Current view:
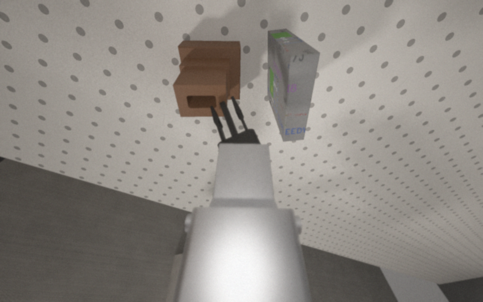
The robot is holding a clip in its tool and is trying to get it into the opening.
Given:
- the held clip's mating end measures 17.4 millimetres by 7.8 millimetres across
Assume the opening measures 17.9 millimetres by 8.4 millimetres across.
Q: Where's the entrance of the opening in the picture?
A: (201, 102)
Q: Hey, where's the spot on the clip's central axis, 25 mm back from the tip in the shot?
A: (235, 136)
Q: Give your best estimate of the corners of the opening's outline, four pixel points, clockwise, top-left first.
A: (186, 95), (215, 95), (216, 108), (188, 108)
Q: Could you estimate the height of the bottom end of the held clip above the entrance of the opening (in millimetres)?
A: 3 mm
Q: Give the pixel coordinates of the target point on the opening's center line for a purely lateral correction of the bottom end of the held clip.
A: (201, 104)
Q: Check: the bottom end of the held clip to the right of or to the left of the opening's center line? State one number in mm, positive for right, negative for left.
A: 14
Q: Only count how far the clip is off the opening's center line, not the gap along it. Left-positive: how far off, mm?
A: -14 mm
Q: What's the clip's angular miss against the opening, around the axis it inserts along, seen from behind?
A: 20 degrees counterclockwise
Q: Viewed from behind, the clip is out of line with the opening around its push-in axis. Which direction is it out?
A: Counterclockwise
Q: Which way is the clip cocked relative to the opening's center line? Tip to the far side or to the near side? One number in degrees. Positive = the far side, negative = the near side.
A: -11
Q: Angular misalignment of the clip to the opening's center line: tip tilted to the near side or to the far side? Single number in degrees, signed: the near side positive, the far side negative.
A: 11
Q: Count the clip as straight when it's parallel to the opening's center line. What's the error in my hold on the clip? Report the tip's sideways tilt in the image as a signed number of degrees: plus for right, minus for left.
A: -19°
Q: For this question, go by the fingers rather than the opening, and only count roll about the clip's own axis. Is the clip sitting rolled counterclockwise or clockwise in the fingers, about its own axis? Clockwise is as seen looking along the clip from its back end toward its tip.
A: counterclockwise
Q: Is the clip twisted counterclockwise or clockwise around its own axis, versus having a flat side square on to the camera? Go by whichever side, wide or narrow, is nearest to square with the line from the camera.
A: counterclockwise
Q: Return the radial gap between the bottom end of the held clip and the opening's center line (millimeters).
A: 14 mm
